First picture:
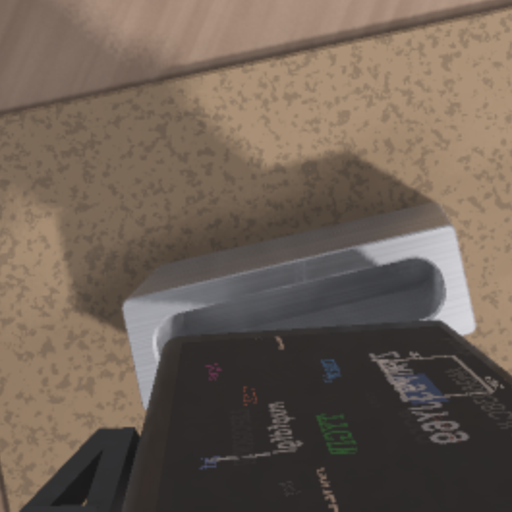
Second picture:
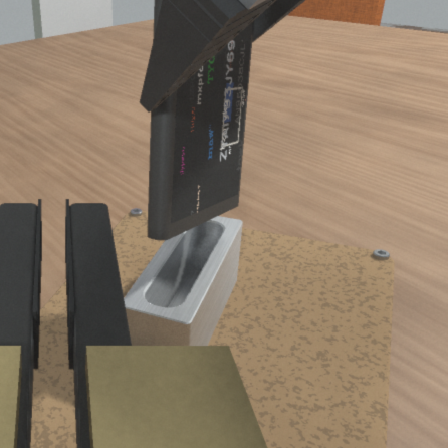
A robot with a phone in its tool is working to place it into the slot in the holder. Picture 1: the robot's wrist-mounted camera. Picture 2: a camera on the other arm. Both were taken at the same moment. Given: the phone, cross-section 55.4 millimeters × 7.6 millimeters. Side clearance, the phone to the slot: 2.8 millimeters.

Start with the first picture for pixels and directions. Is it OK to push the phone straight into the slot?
No. Tilt the phone's rear end 9.3° left and 7.0° to the far side, pivoting on its tip. Twist it 12.8° counterclockwise, as seen from its rear end. Move the phone 3.3 mm left. Then guide it straight in.
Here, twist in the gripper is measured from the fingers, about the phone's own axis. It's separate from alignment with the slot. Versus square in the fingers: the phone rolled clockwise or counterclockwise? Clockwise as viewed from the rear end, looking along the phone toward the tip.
clockwise
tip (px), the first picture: (312, 348)
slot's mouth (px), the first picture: (301, 317)
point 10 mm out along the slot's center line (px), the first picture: (297, 333)
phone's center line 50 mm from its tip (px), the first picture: (361, 451)
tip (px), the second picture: (196, 219)
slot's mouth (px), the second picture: (187, 258)
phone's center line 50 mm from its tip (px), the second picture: (205, 72)
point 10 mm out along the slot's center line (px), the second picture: (188, 234)
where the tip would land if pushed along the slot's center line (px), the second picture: (194, 255)
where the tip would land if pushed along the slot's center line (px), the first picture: (316, 322)
